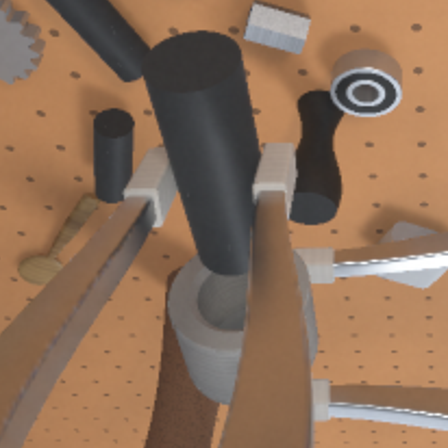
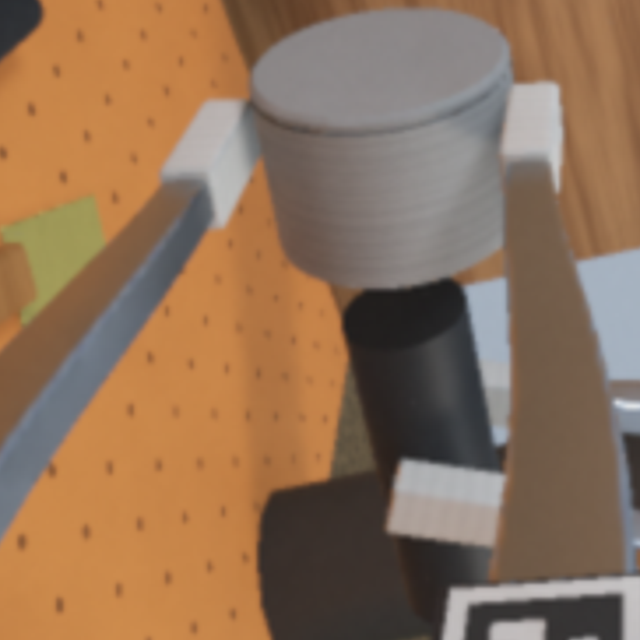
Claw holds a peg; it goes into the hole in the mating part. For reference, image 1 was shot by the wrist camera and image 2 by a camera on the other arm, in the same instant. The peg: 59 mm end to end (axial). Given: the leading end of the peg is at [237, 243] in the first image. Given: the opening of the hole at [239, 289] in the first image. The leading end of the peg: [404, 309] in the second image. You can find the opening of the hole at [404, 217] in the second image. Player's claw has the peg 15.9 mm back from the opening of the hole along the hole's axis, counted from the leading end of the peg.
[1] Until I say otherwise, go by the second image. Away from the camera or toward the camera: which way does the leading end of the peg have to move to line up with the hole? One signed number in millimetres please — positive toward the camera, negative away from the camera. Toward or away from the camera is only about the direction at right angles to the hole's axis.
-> -1
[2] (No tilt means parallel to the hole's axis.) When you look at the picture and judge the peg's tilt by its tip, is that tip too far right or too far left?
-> The tip is too far left.
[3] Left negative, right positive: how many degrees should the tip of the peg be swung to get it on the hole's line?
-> 3°
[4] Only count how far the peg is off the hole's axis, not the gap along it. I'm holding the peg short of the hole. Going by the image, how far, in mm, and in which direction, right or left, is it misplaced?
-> 2 mm, left
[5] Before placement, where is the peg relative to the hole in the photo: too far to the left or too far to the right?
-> It's too far to the left.
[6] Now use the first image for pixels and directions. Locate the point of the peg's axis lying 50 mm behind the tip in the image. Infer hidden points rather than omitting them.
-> [200, 93]
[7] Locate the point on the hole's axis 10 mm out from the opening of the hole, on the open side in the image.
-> [233, 264]
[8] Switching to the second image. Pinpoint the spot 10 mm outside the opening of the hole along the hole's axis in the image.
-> [413, 271]
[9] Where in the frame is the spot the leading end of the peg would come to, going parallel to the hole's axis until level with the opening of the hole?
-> [390, 224]
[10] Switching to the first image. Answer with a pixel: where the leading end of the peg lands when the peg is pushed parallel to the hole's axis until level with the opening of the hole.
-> [246, 282]
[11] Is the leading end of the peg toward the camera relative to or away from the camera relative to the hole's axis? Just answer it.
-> away
